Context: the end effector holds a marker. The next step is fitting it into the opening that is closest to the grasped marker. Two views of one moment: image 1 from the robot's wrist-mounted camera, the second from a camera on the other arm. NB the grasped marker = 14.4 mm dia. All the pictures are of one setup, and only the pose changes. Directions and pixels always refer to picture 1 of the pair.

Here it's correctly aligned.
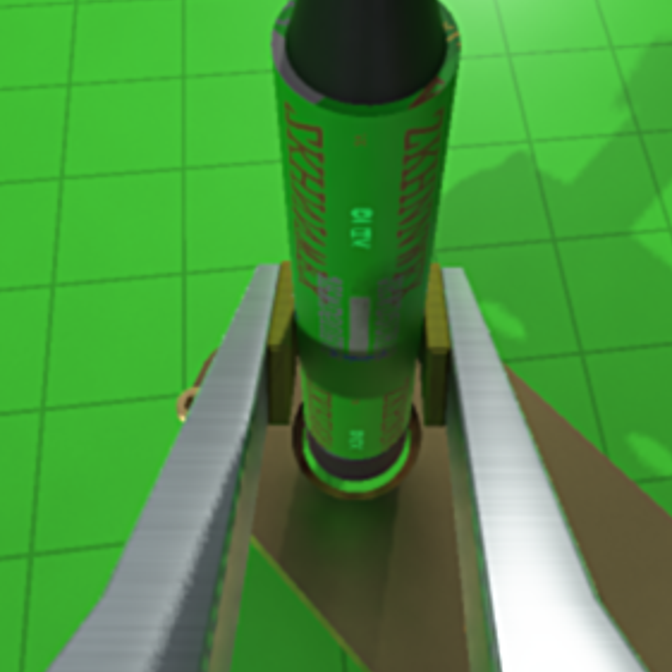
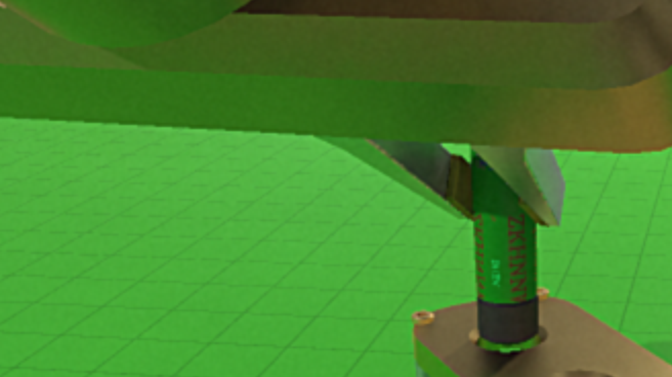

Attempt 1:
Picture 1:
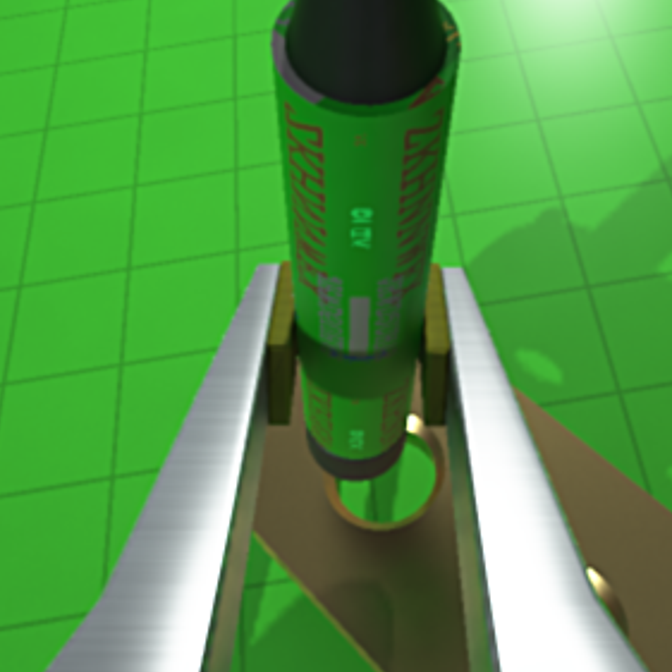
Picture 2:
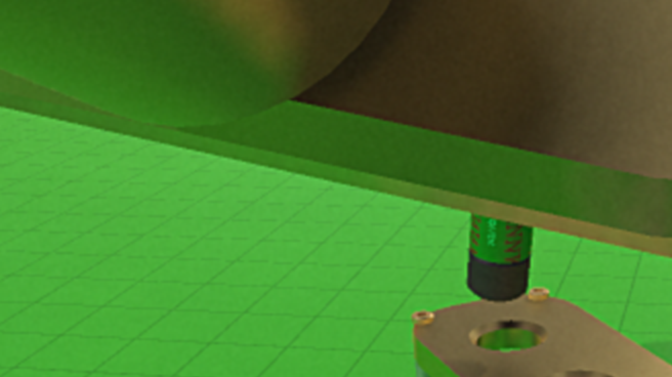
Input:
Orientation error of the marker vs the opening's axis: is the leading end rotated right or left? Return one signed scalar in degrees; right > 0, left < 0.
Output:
-6.4
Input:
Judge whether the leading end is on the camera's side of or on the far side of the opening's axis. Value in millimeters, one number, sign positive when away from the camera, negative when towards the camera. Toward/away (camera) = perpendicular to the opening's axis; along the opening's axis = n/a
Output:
0.8
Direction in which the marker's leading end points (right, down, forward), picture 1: [-0.05, 0.59, 0.81]

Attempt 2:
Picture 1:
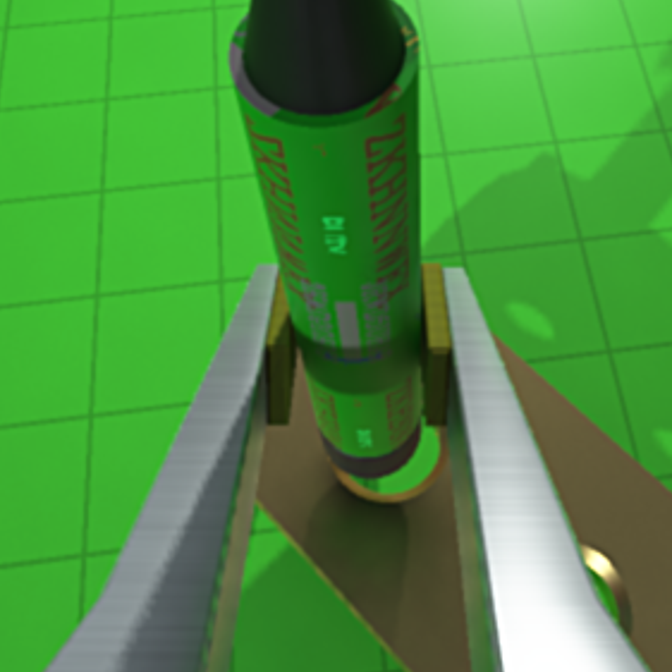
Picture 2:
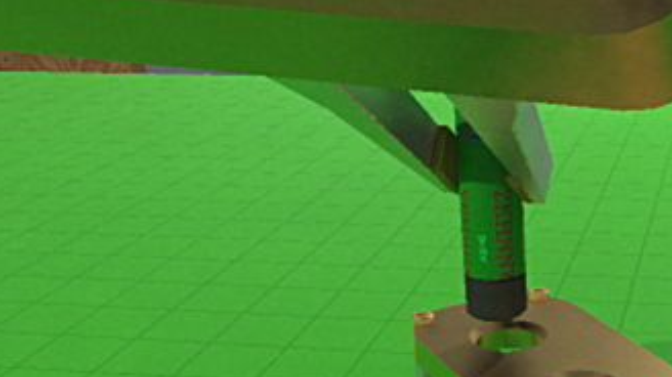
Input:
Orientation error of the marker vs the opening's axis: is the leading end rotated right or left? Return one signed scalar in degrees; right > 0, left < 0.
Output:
0.7
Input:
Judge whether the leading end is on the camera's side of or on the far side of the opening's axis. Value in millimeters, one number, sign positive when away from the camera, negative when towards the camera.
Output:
-0.7
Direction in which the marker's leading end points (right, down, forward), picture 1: [0.01, 0.58, 0.82]
